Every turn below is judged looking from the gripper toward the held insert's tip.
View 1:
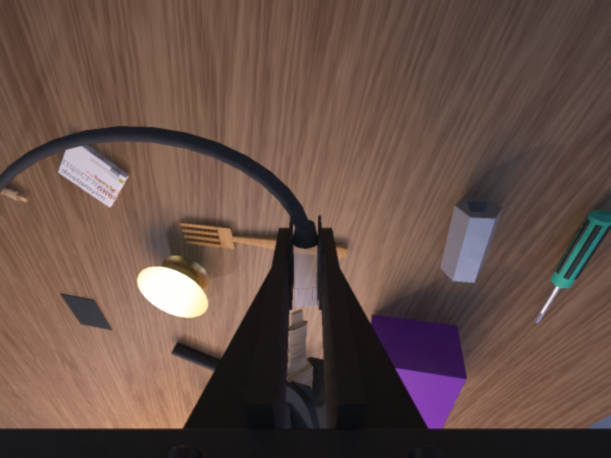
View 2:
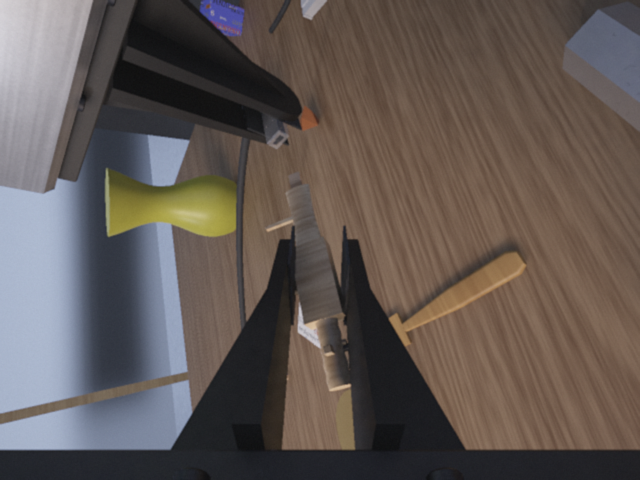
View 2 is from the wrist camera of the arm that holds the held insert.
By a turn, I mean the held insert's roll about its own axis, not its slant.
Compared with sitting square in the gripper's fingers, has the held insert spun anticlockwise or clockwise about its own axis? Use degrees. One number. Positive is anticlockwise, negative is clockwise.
+20
